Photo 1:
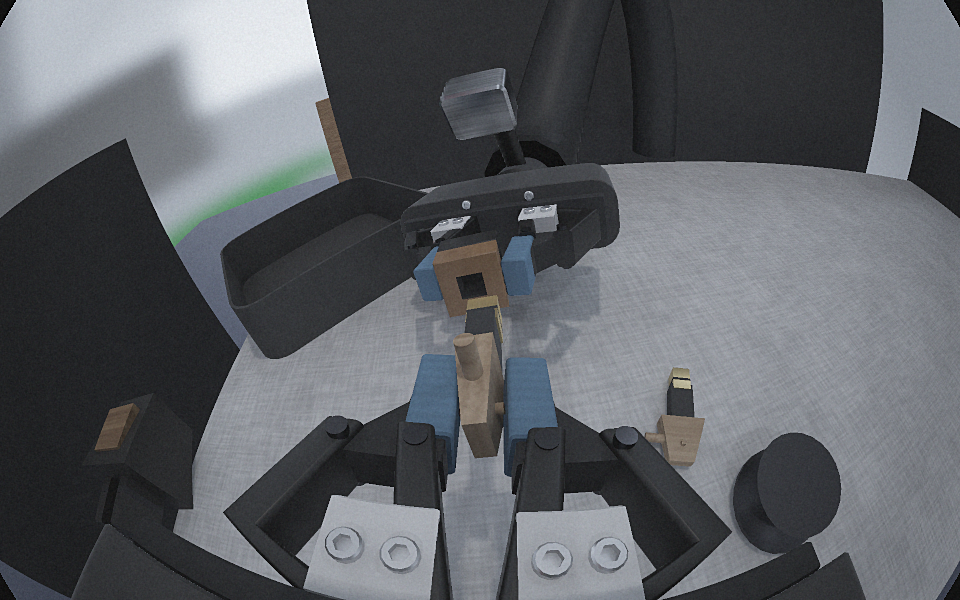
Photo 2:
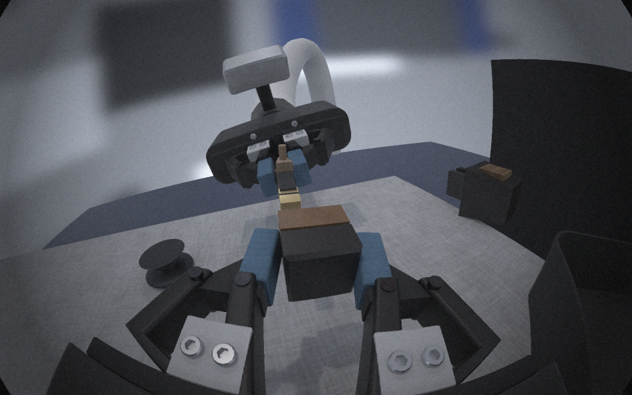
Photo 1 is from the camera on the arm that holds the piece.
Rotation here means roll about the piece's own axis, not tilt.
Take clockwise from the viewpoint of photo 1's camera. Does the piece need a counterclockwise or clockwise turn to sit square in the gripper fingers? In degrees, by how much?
clockwise, 13 degrees
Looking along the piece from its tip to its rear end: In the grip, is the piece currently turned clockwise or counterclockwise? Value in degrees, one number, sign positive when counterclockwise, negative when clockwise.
-13
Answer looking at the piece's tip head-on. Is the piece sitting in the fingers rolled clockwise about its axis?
yes
